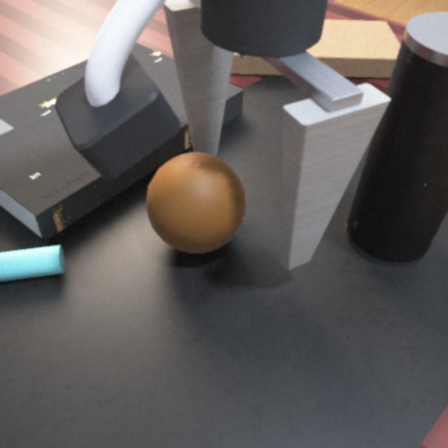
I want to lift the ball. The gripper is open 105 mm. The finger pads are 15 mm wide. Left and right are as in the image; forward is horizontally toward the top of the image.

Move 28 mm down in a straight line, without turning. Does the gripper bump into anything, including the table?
Yes
